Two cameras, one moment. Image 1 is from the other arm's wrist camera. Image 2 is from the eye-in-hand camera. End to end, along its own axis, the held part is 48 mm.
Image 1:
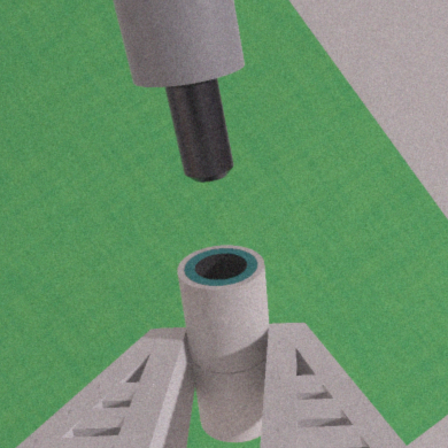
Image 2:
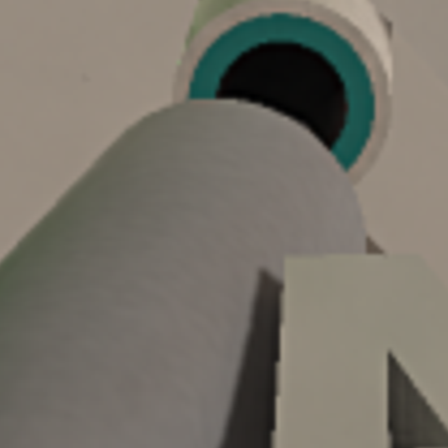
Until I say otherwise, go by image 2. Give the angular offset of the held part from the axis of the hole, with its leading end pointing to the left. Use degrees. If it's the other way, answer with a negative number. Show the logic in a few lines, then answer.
Leading end at [272, 170]
30 mm back along its center line: [109, 400]
If it were straight, that would be at [235, 406]
The difference has a component of 127.2 px to the left
At about 30.33 px/mm, that's 127.2 / 30.33 = 4.2 mm
Its rear end leans asin(4.2 / 30) = 8° that way, so its leading end points to the right
=> -8
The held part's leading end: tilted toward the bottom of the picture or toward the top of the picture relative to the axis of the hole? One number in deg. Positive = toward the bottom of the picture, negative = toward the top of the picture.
0
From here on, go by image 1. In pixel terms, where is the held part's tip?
[210, 176]
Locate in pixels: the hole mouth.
[221, 266]
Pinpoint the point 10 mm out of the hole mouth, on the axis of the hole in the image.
[212, 188]
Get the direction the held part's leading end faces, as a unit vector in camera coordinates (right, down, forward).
[0.13, 0.85, 0.51]
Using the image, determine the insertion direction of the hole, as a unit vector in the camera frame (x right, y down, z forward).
[0.02, 0.80, 0.59]
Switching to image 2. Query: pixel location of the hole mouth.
[281, 105]
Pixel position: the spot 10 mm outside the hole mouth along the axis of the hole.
[272, 160]
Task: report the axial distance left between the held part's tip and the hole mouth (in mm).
11.5
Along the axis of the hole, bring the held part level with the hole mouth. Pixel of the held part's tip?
[281, 106]
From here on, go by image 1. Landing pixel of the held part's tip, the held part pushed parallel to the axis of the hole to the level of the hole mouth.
[221, 266]
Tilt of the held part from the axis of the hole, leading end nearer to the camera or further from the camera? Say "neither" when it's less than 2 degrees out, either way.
nearer
